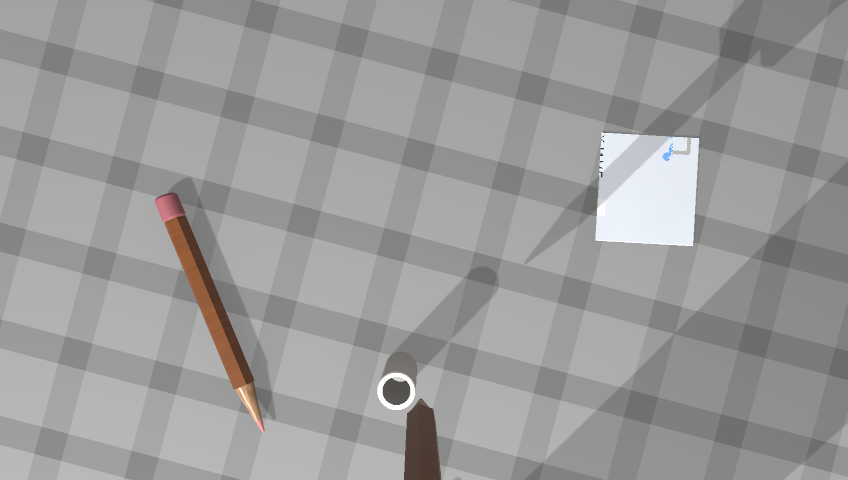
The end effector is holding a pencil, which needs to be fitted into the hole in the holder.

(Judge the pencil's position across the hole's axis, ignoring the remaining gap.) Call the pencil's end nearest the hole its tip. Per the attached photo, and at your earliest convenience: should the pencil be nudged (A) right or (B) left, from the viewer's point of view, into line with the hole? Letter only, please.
B
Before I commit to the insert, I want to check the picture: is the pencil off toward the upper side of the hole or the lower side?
It's off toward the lower side in the picture.
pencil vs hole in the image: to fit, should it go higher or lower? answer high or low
high
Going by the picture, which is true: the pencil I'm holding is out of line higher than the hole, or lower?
lower
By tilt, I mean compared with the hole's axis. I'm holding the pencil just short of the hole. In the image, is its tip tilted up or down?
Up
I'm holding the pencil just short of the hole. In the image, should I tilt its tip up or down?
Down
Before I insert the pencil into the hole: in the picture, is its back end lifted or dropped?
Dropped
